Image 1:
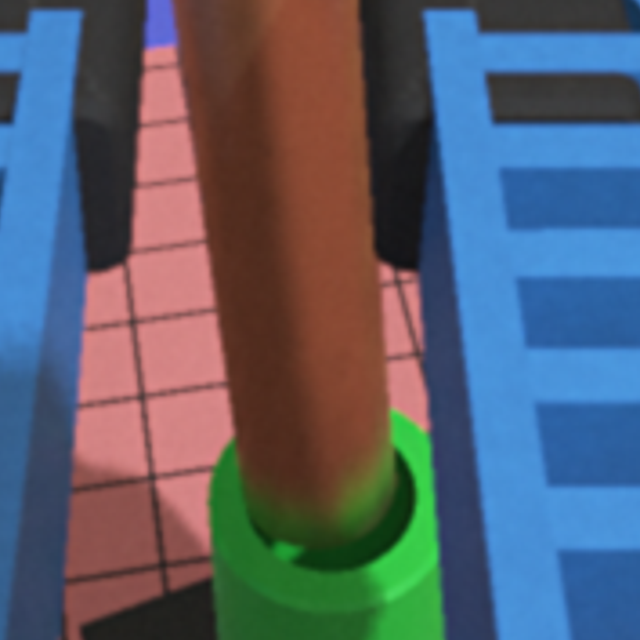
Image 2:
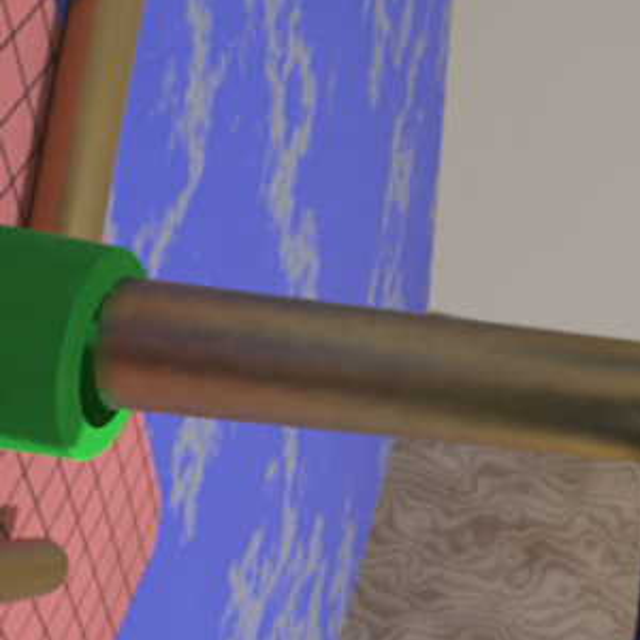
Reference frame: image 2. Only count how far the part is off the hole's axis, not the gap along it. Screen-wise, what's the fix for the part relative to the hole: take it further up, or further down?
Take it further down on the screen.
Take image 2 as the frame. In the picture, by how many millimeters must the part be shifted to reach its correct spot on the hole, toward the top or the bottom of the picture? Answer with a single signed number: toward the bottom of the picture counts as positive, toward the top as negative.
+1.0 mm
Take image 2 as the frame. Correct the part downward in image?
Yes
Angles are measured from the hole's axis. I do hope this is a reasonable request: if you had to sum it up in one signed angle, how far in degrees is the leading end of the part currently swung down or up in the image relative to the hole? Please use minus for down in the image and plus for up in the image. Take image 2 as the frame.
-4°
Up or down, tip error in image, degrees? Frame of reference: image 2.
Down 4°
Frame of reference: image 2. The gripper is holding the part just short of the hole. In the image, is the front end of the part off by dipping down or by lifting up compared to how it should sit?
down
